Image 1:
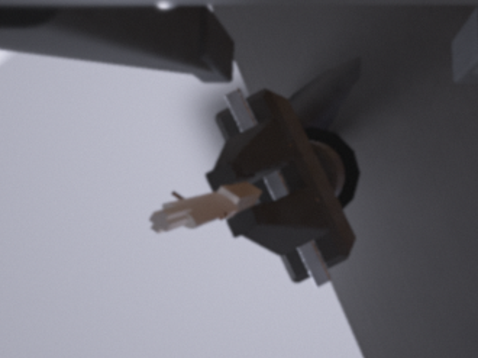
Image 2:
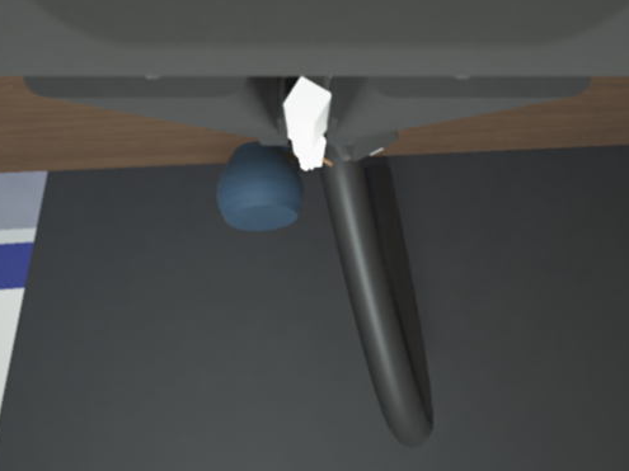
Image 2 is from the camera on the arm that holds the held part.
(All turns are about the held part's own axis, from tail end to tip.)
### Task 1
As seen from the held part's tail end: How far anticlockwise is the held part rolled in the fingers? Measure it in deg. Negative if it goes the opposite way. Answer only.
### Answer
-31
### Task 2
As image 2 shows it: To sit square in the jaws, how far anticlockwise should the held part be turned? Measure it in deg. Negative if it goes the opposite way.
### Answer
31
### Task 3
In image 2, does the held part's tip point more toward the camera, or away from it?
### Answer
Away
